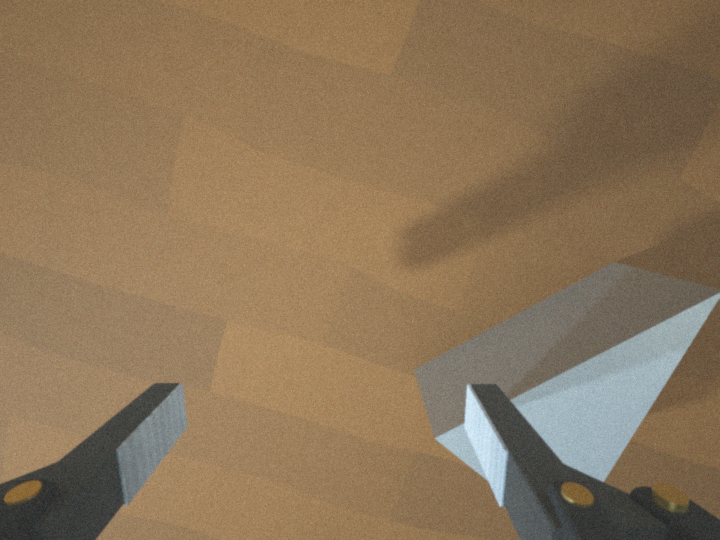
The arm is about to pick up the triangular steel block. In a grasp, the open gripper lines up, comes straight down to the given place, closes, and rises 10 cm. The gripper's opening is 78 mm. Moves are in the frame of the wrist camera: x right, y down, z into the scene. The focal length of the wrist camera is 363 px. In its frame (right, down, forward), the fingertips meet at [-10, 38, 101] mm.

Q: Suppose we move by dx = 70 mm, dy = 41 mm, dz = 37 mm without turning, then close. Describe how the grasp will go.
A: It slips out of the fingers as they lift.

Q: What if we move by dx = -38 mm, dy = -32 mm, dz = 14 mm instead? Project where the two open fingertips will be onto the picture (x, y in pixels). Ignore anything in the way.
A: [86, 289] and [333, 289]

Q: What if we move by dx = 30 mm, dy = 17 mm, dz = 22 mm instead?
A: [303, 429] and [533, 429]
